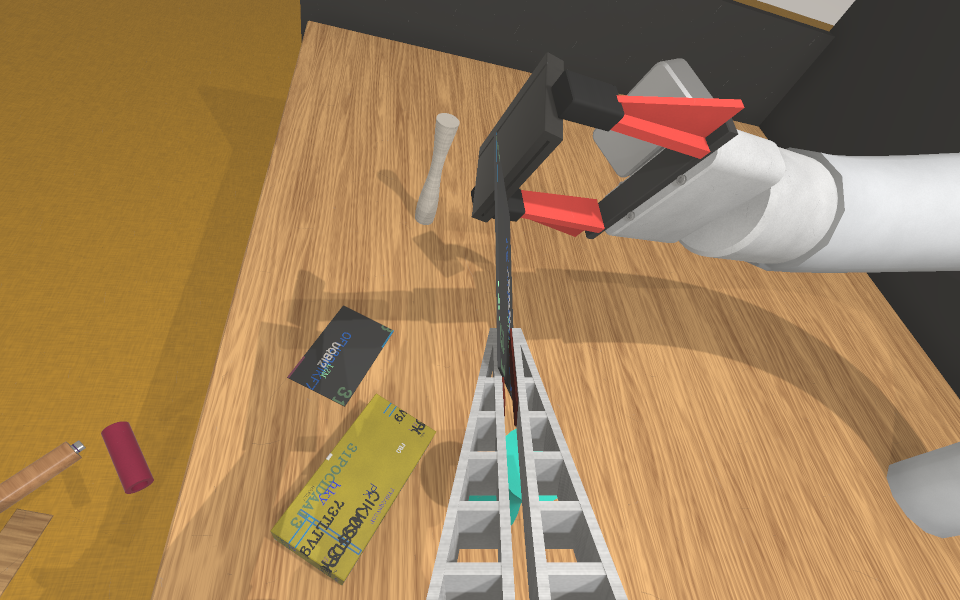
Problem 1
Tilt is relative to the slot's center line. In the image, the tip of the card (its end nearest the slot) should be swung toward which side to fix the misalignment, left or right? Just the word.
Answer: right
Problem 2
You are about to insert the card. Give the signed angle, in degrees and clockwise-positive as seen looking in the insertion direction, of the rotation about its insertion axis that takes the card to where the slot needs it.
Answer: +35.1°
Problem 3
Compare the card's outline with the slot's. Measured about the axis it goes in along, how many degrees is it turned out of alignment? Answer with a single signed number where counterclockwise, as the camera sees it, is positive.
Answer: +35.1 degrees
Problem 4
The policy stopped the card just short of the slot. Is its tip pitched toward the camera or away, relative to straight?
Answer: Its tip is pitched toward the camera.
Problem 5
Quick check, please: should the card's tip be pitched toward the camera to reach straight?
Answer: No
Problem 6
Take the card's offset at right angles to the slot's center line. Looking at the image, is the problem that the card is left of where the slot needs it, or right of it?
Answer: It's left of it.
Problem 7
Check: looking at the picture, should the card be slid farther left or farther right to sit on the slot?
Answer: Farther right
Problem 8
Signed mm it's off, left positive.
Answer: 3.8 mm
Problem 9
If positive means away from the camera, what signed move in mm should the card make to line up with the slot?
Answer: +3.6 mm
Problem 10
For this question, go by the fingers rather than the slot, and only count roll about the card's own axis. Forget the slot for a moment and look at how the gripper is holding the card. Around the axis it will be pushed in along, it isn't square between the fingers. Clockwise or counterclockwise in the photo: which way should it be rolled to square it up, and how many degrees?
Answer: clockwise, 8.6 degrees
